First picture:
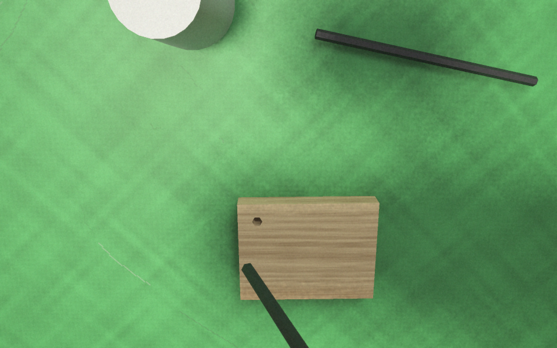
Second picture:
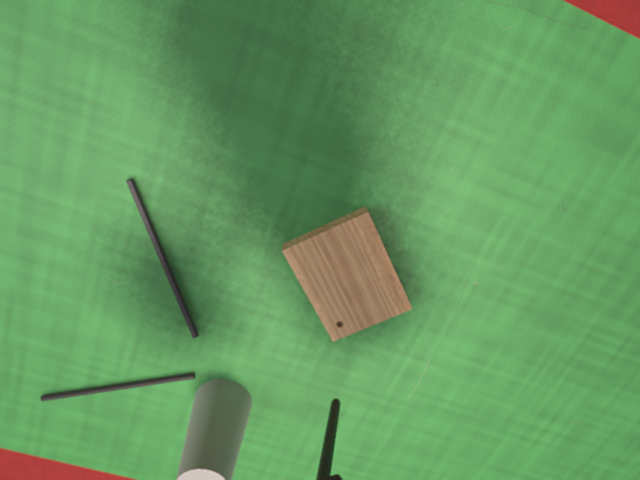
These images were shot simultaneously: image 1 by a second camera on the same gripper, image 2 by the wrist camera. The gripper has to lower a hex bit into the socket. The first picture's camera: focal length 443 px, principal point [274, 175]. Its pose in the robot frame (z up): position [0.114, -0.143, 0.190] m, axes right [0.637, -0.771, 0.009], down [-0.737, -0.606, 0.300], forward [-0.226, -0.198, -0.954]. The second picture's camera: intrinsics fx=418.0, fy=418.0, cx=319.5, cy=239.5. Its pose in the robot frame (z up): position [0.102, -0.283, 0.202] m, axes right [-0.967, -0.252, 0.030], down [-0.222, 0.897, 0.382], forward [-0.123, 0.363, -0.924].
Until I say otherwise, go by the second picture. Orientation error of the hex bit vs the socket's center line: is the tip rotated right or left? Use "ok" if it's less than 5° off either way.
right
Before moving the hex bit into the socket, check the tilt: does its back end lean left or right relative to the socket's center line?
left
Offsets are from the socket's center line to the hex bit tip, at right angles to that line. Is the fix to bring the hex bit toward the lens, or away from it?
Toward the lens, 3 mm.
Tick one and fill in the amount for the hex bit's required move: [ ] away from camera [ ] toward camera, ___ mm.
Toward camera, 3 mm
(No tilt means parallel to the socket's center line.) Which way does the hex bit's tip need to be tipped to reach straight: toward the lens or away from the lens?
Toward the lens, by 20°.
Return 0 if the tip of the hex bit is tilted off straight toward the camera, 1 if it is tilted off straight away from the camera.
1
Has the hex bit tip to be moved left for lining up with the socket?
no
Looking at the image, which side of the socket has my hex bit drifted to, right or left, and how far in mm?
Left, 5 mm
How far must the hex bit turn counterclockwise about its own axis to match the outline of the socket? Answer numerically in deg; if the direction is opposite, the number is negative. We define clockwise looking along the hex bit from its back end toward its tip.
0
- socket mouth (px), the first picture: [257, 221]
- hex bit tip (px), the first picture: [247, 268]
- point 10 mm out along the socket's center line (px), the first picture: [256, 233]
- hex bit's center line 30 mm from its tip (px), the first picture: [292, 336]
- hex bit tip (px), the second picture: [336, 402]
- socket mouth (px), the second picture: [339, 324]
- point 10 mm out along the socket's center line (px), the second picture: [341, 337]
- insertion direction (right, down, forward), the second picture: [-0.03, -0.38, 0.92]
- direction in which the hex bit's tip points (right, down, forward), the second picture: [0.11, -0.05, 0.99]
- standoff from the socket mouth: 44 mm
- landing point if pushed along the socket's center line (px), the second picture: [329, 331]
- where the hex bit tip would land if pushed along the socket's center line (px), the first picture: [253, 207]
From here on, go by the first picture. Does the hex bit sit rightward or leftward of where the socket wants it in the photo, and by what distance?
Leftward, 2 mm
